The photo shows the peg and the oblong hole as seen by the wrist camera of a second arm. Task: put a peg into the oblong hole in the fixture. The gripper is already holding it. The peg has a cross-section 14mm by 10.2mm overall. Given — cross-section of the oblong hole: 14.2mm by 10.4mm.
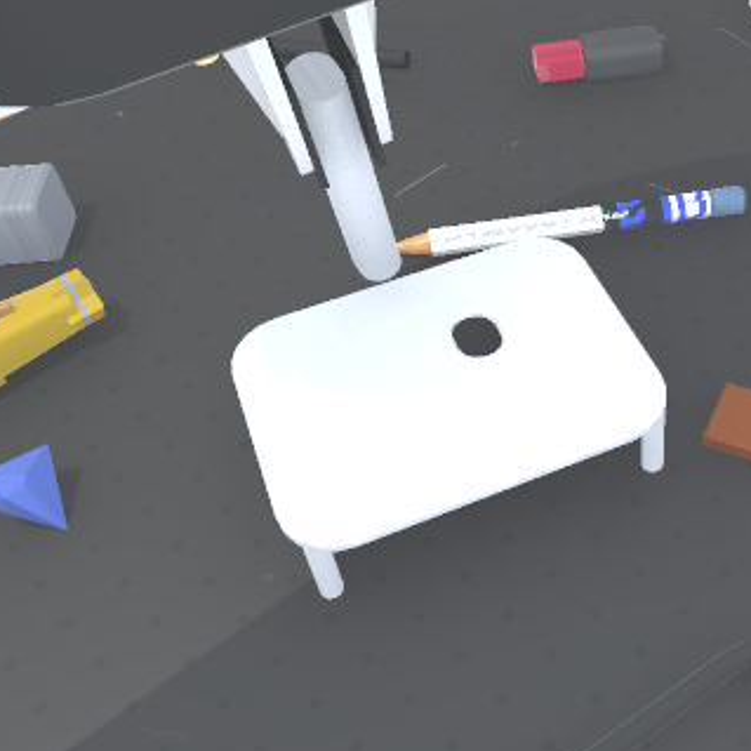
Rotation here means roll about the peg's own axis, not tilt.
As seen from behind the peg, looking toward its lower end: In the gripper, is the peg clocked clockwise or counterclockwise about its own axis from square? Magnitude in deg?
7 degrees counterclockwise

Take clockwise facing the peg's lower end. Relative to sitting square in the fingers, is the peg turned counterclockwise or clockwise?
clockwise
